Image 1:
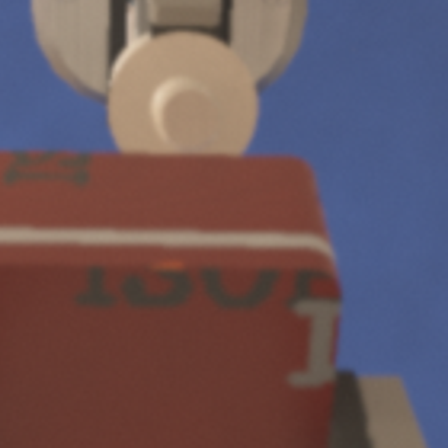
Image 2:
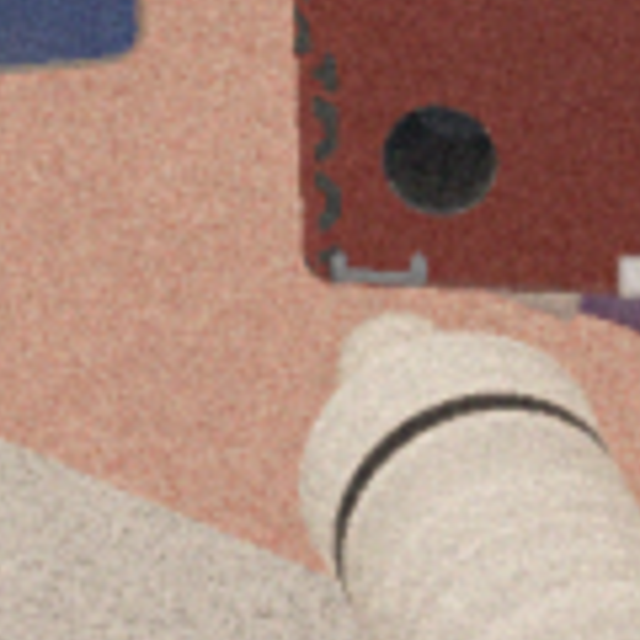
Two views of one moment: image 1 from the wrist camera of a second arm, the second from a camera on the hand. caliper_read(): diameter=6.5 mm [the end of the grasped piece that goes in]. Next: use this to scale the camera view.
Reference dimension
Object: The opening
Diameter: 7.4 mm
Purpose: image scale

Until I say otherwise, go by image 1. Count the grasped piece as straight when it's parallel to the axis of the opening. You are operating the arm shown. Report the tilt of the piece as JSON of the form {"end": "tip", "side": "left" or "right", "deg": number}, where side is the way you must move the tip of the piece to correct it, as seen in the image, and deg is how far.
{"end": "tip", "side": "left", "deg": 2}

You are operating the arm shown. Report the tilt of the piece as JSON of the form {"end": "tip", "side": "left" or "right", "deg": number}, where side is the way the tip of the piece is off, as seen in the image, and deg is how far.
{"end": "tip", "side": "right", "deg": 2}

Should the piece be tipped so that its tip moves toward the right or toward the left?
Its tip should move toward the left.

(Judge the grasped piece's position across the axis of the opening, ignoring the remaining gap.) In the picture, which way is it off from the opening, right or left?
right

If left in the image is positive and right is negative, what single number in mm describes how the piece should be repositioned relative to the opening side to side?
+1 mm

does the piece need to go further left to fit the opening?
yes

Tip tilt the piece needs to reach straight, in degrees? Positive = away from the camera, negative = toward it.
+18°
